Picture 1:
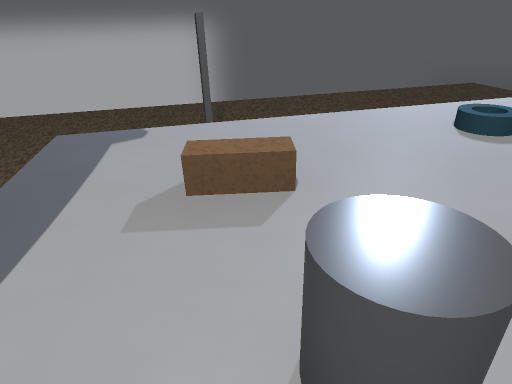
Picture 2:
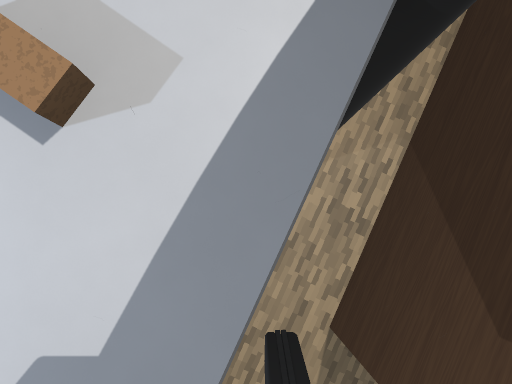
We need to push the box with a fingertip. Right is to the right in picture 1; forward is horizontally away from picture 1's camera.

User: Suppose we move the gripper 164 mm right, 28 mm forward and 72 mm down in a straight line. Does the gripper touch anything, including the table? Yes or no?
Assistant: No
